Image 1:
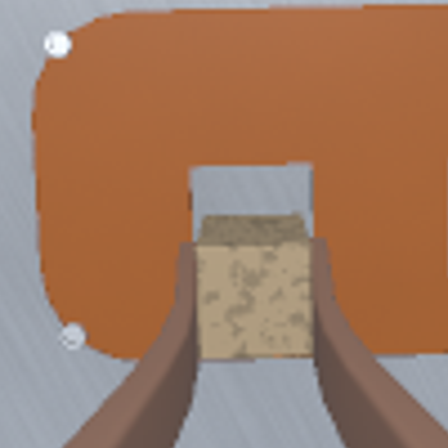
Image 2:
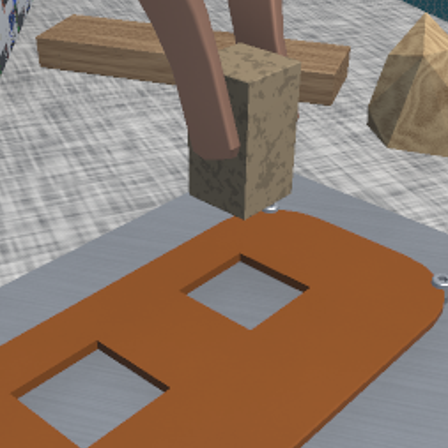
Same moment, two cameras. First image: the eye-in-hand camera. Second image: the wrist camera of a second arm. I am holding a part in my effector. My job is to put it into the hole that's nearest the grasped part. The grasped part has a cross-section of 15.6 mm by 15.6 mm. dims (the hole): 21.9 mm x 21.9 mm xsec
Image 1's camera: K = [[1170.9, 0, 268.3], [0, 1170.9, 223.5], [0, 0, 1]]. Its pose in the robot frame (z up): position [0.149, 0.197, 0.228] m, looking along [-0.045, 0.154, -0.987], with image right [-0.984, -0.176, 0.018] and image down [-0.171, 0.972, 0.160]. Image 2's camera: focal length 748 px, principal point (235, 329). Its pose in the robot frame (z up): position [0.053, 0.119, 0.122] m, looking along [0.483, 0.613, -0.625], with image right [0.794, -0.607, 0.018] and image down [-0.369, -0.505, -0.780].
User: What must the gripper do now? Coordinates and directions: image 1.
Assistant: It's lined up and straight, so slide it straight in.
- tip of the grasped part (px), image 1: (253, 262)
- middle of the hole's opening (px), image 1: (252, 225)
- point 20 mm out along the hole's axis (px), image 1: (253, 245)
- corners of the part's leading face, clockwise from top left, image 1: (203, 215), (301, 213), (303, 308), (206, 311)
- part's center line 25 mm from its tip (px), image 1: (254, 296)
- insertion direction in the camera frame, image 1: [-0.02, -0.16, 0.99]
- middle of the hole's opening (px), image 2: (244, 289)
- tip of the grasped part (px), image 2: (240, 194)
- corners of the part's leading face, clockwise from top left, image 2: (189, 195), (236, 171), (291, 194), (244, 221)
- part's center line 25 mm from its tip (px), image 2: (243, 80)
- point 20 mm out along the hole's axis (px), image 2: (247, 214)
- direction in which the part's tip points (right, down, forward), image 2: [-0.02, 0.78, 0.63]
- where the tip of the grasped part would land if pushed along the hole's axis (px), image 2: (238, 285)
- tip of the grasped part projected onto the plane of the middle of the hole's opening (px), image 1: (253, 237)
